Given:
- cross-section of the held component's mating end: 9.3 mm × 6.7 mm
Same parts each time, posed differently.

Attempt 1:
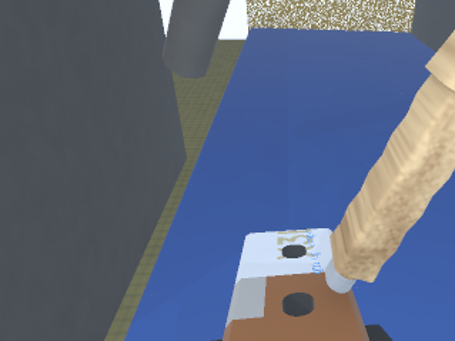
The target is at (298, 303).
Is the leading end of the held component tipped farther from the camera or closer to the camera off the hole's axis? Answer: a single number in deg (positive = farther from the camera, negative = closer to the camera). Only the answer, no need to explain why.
16.0
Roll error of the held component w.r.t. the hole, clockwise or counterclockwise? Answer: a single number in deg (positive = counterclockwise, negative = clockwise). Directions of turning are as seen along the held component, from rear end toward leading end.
2.5
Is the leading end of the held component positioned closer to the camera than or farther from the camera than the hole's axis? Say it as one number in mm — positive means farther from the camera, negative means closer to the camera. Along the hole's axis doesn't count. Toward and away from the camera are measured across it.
6.8
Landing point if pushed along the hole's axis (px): (337, 286)
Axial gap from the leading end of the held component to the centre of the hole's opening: 2.2 mm

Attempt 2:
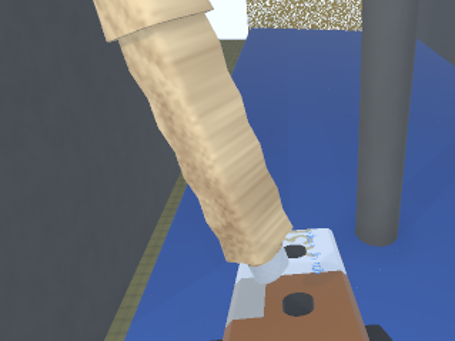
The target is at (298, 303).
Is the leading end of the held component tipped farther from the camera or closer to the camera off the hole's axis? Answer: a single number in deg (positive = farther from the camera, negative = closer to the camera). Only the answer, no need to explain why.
8.5
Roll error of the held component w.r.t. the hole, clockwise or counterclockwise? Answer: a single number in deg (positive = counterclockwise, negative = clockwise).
-35.0
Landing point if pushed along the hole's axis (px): (275, 305)
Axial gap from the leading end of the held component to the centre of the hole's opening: 9.2 mm

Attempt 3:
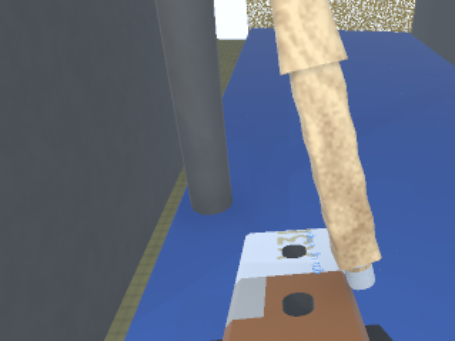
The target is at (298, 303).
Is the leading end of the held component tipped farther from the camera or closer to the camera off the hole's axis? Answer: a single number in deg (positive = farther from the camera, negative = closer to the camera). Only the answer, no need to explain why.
1.4
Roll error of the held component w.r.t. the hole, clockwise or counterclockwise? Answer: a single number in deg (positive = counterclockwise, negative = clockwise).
3.4
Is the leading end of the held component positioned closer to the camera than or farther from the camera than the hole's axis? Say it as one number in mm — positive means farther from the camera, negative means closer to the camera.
8.7
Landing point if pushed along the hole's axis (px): (361, 283)
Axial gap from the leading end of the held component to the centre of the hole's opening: 0.8 mm

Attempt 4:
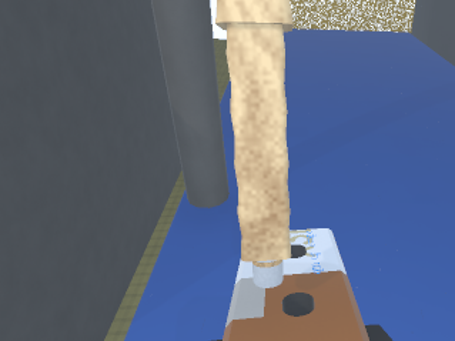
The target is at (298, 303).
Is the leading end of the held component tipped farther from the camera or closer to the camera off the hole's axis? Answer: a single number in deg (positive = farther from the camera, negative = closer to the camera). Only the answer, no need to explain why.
1.0
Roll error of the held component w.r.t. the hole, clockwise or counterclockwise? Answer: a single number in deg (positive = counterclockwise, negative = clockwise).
0.0
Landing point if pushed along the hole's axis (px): (270, 304)
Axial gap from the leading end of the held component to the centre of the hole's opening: 7.0 mm

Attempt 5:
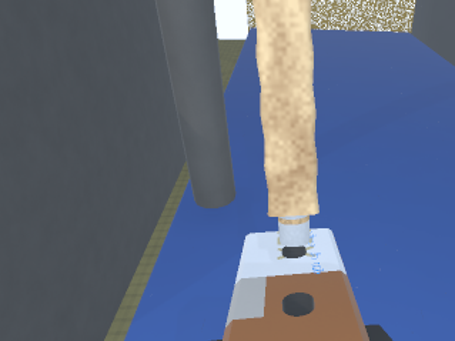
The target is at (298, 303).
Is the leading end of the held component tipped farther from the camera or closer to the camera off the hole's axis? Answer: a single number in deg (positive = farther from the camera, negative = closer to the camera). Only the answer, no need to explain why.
0.0
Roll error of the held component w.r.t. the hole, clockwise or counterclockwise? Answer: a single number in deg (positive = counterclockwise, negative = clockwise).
0.0
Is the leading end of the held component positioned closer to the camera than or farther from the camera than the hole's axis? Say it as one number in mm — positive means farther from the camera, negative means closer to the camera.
0.2
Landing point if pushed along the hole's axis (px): (298, 303)
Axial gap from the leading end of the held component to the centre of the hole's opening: 16.4 mm

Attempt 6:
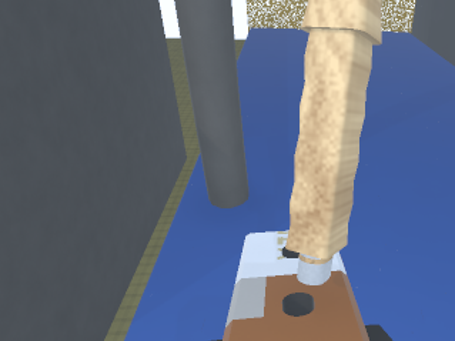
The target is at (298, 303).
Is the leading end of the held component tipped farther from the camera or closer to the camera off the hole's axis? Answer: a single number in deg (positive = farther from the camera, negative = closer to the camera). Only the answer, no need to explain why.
-3.4
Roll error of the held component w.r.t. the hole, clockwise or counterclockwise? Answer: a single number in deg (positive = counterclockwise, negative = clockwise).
-30.8
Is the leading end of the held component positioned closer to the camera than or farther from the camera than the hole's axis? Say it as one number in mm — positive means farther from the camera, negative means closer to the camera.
0.9
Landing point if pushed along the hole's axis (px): (314, 300)
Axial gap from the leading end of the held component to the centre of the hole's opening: 6.2 mm

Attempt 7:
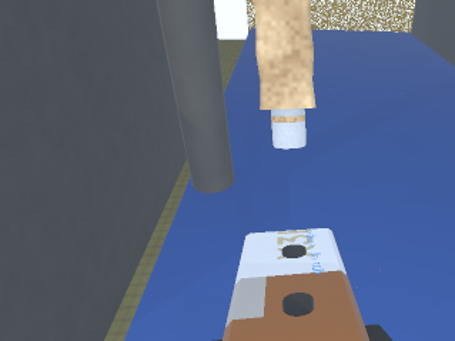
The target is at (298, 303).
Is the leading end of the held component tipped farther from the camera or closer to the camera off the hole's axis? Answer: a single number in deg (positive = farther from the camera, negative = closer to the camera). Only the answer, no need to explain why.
0.0
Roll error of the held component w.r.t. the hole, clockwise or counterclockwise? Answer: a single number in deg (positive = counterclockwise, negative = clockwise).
0.0
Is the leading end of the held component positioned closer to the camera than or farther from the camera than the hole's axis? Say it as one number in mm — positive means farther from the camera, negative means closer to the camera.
0.0
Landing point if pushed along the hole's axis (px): (298, 303)
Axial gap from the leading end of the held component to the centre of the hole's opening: 37.6 mm

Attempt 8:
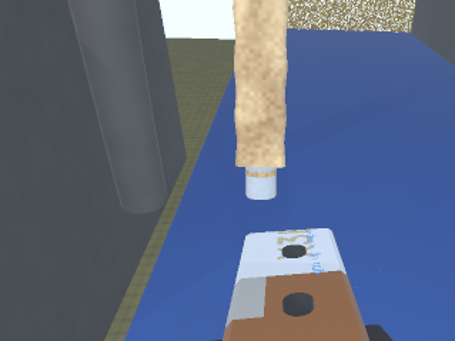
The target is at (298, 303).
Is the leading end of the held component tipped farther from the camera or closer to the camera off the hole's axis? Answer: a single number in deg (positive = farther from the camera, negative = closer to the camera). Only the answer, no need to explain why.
-0.1
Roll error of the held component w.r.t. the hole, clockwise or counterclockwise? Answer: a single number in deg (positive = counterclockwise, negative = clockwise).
1.3
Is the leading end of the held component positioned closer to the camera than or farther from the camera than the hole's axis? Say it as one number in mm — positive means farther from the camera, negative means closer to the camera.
6.7
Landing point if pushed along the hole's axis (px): (268, 291)
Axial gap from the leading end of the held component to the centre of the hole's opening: 25.4 mm
